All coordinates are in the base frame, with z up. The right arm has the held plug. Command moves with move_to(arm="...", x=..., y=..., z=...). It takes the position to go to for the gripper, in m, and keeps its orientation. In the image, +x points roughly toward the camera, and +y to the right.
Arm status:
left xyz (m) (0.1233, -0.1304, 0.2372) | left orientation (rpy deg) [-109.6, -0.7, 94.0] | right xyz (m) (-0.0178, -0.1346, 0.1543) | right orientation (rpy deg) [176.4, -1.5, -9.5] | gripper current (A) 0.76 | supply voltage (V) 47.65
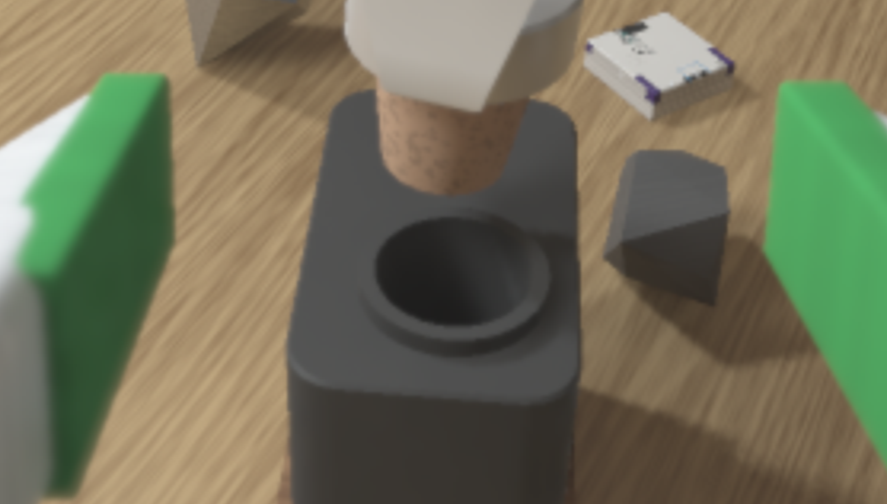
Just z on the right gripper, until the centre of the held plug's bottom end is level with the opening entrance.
move_to(arm="right", x=-0.0178, y=-0.1346, z=0.1360)

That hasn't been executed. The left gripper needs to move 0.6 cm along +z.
move_to(arm="left", x=0.1233, y=-0.1304, z=0.2432)
